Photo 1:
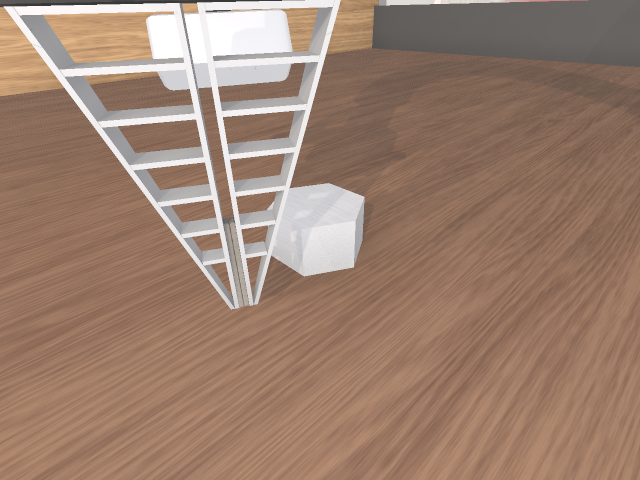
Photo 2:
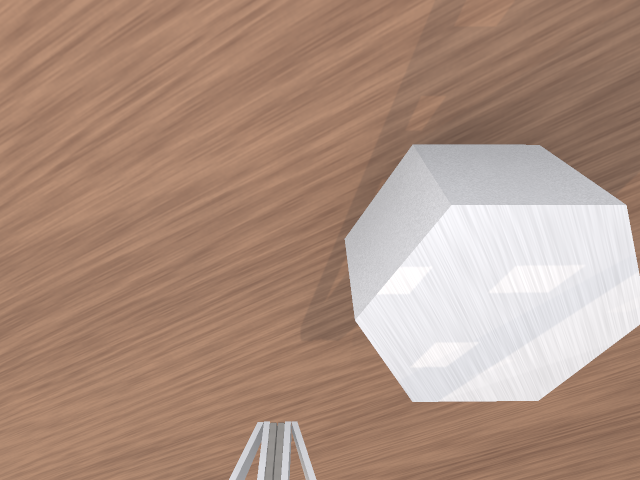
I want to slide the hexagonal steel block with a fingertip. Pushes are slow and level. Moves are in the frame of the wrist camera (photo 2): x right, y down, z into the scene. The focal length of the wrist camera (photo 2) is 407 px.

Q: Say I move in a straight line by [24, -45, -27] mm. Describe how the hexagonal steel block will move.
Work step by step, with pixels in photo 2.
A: The push goes from [278, 427] to [390, 255].
In photo 2, it goes mostly up.
The center of mass is at [475, 273].
The push's line passes left of the center of mass.
Pushing up, left of the center of mass, turns it clockwise.
Answer: It slides, and turns clockwise by about 30° (seen from above).

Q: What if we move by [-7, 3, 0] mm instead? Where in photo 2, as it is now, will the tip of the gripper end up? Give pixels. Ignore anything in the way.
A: [249, 438]
